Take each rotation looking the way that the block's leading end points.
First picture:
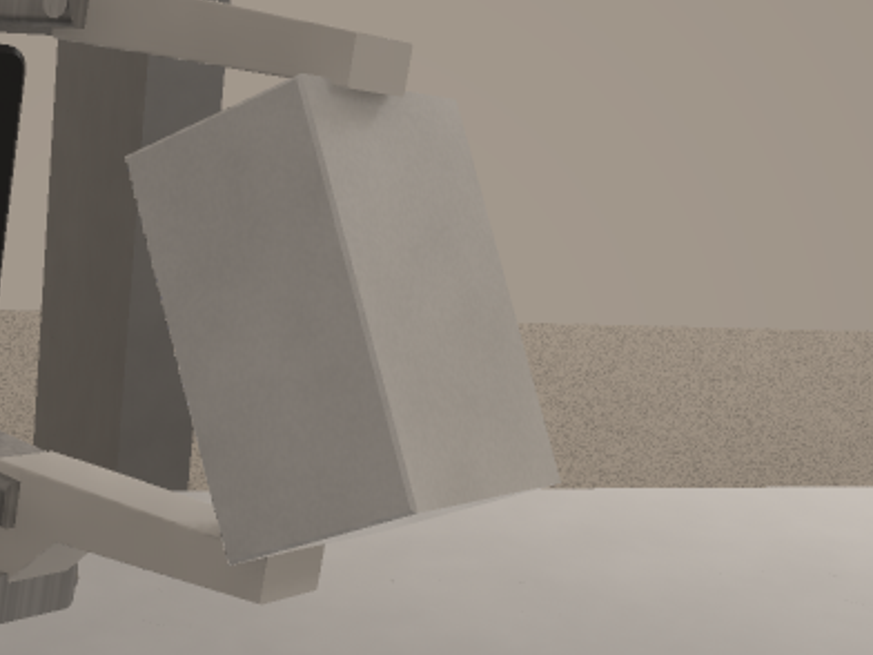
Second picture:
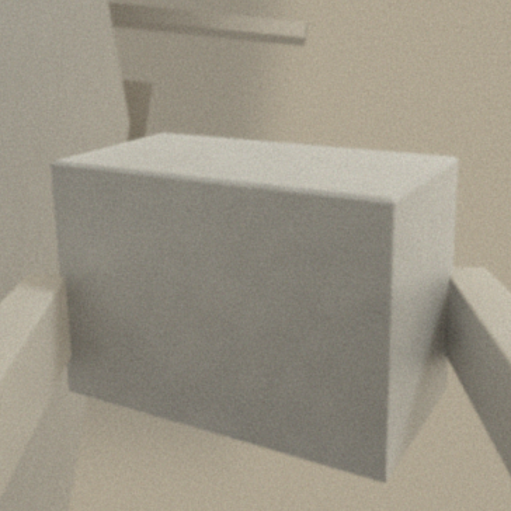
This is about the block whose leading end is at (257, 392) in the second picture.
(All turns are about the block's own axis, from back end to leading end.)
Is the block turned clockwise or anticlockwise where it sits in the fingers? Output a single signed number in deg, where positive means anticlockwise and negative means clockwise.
-29
